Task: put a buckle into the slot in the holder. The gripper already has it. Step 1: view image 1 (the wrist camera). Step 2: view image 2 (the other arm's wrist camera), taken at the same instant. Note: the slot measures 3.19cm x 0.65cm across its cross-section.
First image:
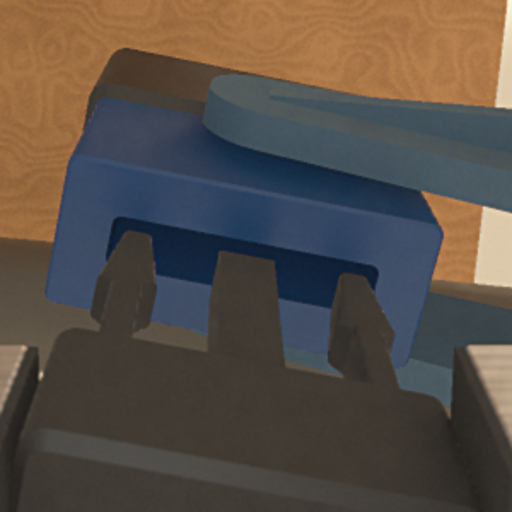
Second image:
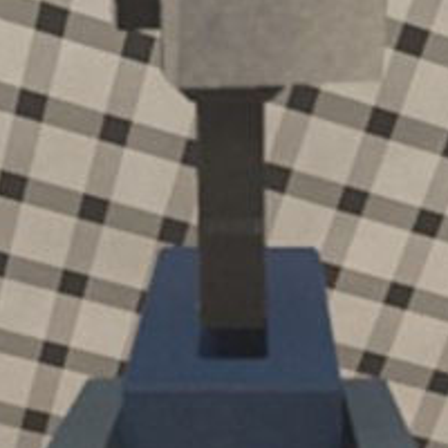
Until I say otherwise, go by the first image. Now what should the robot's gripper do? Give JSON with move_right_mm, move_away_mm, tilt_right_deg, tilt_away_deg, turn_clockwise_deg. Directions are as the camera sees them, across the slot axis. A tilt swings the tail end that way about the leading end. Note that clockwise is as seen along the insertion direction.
{"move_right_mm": 0.1, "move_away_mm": -0.1, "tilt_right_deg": 0, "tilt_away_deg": 0, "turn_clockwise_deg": 0}
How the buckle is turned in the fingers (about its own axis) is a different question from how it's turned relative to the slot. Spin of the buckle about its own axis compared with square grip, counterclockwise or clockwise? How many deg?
12° clockwise
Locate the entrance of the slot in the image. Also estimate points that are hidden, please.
(242, 265)
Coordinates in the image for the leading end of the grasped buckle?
(241, 276)
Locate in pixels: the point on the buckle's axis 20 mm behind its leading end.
(244, 394)
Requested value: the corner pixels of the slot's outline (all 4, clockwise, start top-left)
(113, 214), (381, 267), (368, 316), (103, 264)
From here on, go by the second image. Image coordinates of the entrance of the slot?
(235, 303)
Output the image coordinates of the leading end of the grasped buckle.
(234, 282)
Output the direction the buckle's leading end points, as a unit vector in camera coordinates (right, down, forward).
[0.00, 0.92, 0.39]
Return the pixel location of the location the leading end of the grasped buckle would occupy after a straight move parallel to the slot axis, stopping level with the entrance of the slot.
(234, 303)
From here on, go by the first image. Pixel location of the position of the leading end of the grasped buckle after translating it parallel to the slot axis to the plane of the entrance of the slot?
(241, 266)
